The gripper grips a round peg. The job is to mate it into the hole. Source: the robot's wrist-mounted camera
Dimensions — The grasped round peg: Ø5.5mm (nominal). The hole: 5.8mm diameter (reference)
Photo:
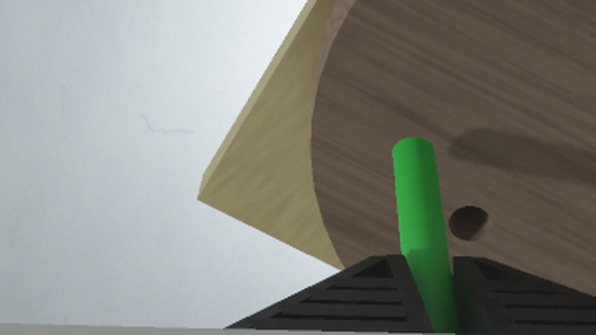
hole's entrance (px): [469, 223]
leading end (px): [413, 151]
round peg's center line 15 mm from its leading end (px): [424, 245]
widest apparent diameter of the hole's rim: 43 px
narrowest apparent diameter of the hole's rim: 35 px
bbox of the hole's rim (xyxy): [448, 206, 491, 240]
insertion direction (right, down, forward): [0.11, -0.36, 0.93]
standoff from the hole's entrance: 3.6 mm
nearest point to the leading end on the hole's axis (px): [472, 240]
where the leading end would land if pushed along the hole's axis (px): [412, 136]

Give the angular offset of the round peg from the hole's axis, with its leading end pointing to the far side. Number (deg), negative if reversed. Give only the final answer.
-14

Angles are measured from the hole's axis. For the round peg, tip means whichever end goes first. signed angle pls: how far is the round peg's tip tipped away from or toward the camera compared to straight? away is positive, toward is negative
-14°

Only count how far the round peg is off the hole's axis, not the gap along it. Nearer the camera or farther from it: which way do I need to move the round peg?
Farther from it.

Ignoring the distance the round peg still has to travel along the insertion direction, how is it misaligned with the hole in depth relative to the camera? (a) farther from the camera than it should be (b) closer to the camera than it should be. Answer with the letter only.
b

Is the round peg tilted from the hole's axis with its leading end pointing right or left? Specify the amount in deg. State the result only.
1 deg left
